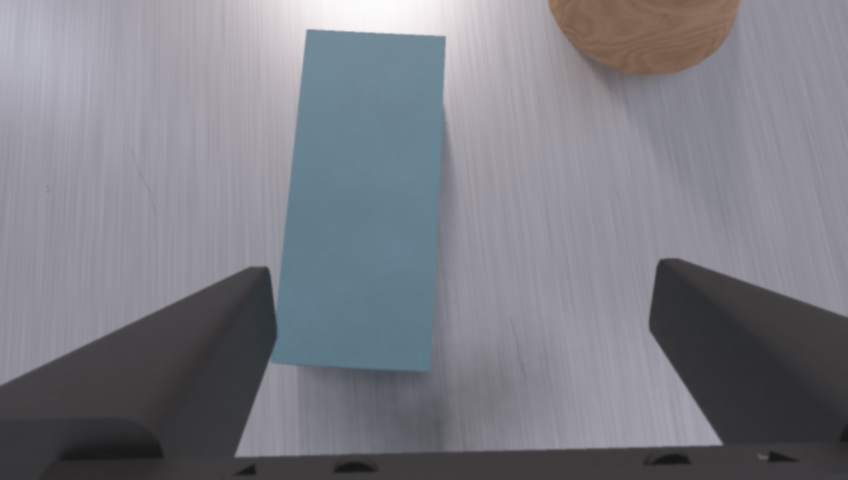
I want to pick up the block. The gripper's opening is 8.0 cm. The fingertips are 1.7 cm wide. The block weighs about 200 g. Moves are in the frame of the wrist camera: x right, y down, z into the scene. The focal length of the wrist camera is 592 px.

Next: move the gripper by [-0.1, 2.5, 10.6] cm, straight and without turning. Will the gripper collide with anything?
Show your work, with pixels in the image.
Path of the gripper's tip: [464, 298] to [443, 334]
Height above the table: 9.9 cm to -1.0 cm
After 5.5 cm, a finger hits the block at [306, 351].
Answer: Yes

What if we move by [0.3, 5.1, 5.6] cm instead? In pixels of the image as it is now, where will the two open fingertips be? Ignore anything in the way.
[331, 452] and [593, 445]

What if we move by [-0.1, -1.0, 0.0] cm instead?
[271, 253] and [649, 246]

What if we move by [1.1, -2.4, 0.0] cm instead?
[326, 190] and [704, 183]

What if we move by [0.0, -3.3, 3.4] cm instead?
[306, 165] and [603, 160]

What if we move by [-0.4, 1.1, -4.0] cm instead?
[171, 408] and [729, 395]

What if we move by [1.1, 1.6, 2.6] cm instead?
[342, 353] and [655, 346]

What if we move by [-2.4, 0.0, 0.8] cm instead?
[177, 298] and [532, 290]
